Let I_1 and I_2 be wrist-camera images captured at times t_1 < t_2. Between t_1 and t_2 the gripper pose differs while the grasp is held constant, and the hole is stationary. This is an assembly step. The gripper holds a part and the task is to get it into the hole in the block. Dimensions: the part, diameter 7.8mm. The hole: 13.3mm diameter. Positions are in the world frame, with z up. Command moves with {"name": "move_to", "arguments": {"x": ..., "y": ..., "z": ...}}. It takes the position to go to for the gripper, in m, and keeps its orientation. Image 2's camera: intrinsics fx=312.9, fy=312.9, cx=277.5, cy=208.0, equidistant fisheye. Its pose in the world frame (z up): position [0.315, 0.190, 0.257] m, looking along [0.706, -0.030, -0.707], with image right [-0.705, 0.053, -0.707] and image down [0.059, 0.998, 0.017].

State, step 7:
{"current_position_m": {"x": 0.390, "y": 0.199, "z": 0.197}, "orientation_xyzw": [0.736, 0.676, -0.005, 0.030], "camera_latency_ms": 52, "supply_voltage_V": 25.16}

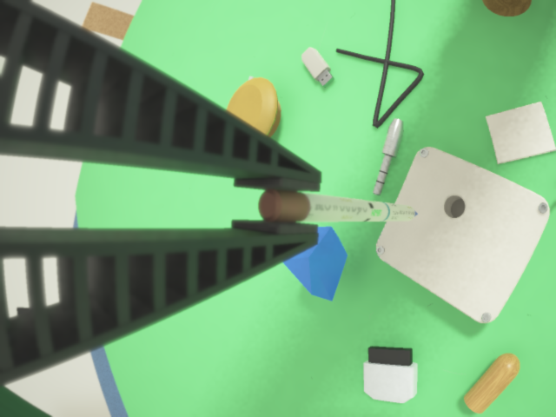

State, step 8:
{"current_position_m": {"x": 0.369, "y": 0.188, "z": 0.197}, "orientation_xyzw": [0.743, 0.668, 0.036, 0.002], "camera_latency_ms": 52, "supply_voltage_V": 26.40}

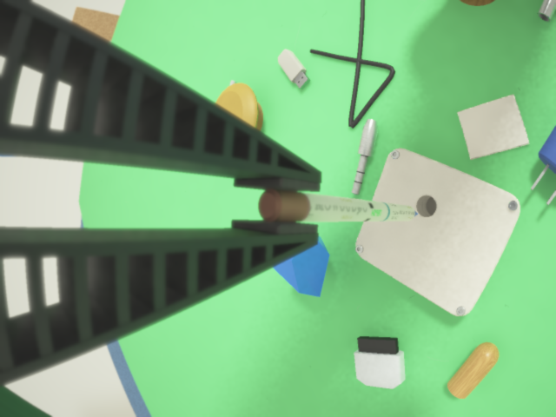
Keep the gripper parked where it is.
{"name": "move_to", "arguments": {"x": 0.369, "y": 0.188, "z": 0.197}}
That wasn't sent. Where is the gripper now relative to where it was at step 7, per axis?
{"x": -0.021, "y": -0.011, "z": 0.000}
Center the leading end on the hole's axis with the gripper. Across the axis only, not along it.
{"name": "move_to", "arguments": {"x": 0.369, "y": 0.184, "z": 0.197}}
